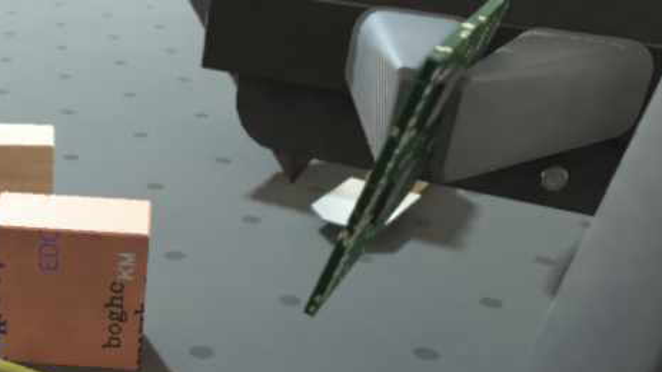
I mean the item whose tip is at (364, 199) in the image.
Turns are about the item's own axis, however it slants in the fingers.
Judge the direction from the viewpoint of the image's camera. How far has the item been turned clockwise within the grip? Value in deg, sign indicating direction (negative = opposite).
+14
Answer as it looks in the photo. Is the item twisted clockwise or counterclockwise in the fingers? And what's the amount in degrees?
Clockwise, 14°
